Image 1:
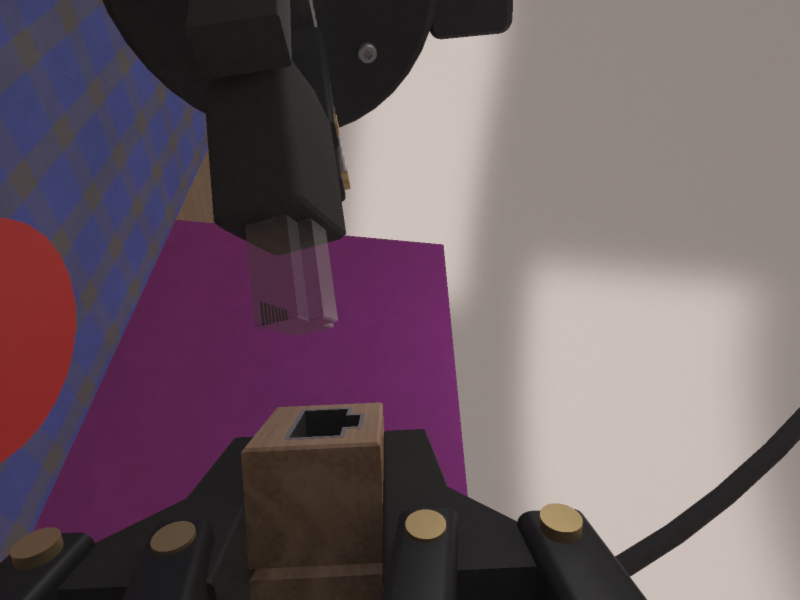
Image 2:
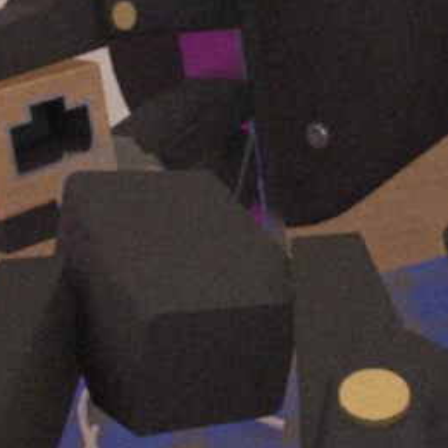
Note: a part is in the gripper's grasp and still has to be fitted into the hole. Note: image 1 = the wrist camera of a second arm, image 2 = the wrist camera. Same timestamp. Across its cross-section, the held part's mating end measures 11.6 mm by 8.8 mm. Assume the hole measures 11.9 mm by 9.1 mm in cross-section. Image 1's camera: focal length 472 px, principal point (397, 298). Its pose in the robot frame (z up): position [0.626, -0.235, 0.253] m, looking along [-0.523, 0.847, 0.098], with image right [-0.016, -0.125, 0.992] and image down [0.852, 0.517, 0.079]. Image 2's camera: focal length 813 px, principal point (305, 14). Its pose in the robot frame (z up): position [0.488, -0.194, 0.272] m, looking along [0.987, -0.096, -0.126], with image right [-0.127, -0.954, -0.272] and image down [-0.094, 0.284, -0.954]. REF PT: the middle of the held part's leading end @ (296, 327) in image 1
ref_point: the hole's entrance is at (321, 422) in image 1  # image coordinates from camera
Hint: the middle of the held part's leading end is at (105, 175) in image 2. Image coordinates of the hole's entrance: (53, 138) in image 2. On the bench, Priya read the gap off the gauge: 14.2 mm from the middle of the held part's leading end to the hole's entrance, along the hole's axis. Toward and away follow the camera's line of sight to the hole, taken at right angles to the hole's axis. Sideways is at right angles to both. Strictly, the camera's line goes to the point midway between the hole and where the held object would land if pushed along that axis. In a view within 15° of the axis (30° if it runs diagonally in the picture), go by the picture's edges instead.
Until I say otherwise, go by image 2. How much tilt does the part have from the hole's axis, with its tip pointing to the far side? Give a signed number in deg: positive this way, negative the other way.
+11
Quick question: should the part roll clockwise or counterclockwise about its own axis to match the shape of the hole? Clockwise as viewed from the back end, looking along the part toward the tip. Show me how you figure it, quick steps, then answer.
Across its tip, its midline runs from (59, 176) to (148, 175)
Matched to the hole, that would run from (60, 187) to (148, 164)
So it's rolled about 15° clockwise
=> Counterclockwise
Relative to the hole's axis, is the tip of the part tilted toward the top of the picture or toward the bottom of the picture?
Up
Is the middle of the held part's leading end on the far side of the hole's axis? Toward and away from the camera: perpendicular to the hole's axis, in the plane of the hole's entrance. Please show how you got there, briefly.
Image 2: tip at (105, 175), hole at (53, 138)
Image 1: tip at (296, 327), hole at (321, 422)
Let g be the gap along the axis, d the offset away from image 2's camera, and s the offset downward in image 2
s ≈ 2.4 mm
In image 2 it looks 7.9 mm out along the axis: 0.46 g + 0.89 d - 0.02 s = 7.9
In image 1 it looks 13.7 mm out along the axis: 0.95 g - 0.22 d + 0.22 s = 13.7
Solving: g = 14.2 mm, d = 1.6 mm
=> Yes
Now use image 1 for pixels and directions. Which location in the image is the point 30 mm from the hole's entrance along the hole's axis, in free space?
(309, 216)
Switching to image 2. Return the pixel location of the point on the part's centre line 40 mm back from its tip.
(209, 352)
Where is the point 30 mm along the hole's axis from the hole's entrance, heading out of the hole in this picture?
(171, 177)
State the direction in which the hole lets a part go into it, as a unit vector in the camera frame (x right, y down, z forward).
[-0.68, -0.04, 0.73]
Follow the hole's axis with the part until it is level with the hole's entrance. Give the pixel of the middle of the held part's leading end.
(55, 157)
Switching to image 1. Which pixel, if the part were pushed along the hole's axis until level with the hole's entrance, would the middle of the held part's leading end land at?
(302, 422)
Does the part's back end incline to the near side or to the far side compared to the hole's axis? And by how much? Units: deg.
Far side, 19°
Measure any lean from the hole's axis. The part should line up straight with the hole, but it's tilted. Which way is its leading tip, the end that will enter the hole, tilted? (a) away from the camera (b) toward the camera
b
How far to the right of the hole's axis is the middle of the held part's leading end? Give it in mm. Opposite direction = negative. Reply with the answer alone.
-2.7
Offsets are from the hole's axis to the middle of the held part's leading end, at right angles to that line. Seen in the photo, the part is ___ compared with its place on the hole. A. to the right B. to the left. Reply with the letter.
B
